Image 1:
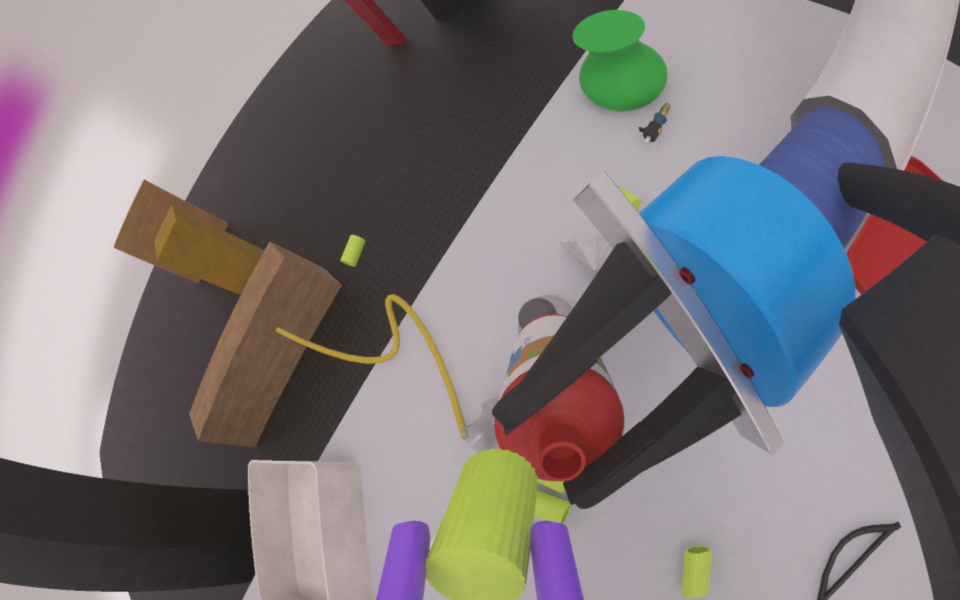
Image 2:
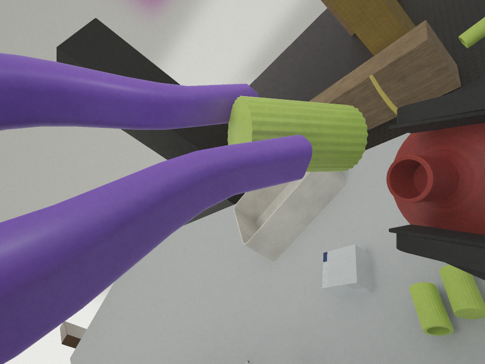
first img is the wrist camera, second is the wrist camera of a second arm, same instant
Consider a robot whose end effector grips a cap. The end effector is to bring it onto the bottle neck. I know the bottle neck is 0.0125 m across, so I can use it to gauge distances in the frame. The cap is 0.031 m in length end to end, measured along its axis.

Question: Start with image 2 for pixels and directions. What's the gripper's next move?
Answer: Tilt the cap's tail end 3° towards the camera, pivoting on its leading end. Shift the cap 10 mm down in the image and 12 mm towards the camera. Then push it straight on.
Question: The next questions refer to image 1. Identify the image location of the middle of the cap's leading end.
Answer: (499, 480)
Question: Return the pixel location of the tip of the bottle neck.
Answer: (562, 463)
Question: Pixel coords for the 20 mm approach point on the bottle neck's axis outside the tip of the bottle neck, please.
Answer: (564, 509)
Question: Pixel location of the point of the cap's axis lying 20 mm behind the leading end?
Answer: (484, 539)
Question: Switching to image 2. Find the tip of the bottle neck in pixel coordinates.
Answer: (407, 179)
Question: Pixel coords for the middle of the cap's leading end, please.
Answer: (342, 138)
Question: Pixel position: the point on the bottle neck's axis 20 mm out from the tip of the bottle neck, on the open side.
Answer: (348, 179)
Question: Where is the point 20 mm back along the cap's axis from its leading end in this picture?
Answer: (278, 136)
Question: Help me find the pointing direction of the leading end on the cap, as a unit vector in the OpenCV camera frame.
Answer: [0.94, -0.03, 0.33]
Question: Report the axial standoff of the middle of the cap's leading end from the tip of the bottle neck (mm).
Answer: 12
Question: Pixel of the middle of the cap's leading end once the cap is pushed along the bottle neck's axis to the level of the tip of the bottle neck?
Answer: (373, 141)
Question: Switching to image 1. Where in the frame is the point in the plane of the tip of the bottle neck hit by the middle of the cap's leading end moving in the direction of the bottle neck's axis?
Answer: (504, 455)
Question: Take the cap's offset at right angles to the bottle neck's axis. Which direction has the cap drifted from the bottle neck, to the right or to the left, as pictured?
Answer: It has drifted to the left.
